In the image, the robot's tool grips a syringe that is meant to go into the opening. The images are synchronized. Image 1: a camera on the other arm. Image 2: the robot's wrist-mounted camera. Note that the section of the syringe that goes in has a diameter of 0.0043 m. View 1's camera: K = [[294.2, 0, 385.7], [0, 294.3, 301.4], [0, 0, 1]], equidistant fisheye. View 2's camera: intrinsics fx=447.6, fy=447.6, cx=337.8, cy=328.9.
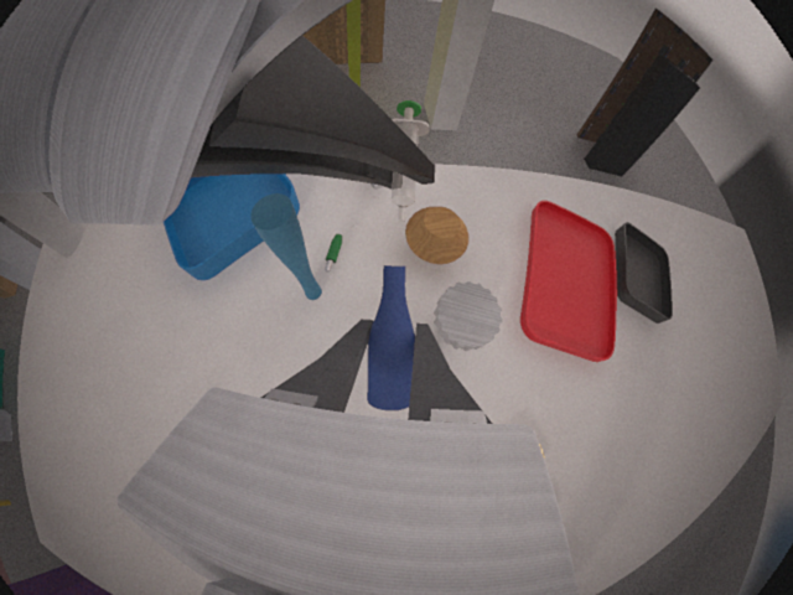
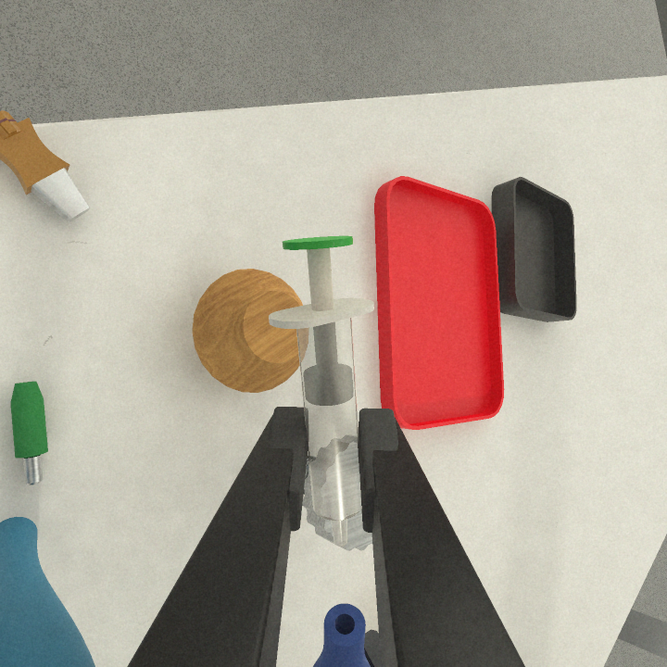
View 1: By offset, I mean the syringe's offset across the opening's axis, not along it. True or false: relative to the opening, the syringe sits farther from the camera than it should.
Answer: True
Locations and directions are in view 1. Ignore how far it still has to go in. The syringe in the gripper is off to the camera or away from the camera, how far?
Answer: Away from the camera, 6 mm.
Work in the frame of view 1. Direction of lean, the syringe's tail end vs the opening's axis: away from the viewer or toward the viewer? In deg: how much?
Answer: Away, 11.9 degrees
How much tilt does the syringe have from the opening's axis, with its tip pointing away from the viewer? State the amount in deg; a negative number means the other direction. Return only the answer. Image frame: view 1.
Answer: -11.9
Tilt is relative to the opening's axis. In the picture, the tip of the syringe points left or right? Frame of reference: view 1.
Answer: left
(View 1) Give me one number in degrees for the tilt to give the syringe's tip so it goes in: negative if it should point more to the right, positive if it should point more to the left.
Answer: -2.6°
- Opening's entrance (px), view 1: (394, 265)
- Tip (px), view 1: (401, 220)
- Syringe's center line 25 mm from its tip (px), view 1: (404, 177)
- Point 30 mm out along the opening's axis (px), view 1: (396, 204)
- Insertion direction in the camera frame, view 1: [-0.03, 0.99, 0.13]
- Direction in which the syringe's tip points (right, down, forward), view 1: [-0.08, 0.99, -0.07]
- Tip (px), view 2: (340, 541)
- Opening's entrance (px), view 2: (344, 623)
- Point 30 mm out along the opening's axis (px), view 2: (348, 545)
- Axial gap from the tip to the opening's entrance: 23 mm
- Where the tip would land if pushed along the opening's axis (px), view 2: (338, 598)
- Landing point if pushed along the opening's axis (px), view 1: (400, 265)
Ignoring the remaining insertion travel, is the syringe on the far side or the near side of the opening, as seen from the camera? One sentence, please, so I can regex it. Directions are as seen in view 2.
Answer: It is on the far side.
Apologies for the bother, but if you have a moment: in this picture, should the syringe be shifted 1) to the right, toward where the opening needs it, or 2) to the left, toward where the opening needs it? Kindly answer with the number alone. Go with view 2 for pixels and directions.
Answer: 1
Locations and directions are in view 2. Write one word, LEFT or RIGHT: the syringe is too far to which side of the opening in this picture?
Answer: LEFT
